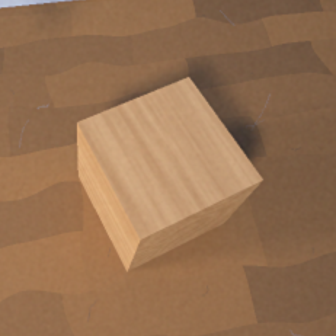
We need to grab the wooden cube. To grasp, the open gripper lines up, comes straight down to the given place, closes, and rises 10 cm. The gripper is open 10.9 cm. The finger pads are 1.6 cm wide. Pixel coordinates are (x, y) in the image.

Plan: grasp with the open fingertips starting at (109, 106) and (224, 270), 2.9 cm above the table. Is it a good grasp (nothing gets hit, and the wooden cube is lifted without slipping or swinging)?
Yes
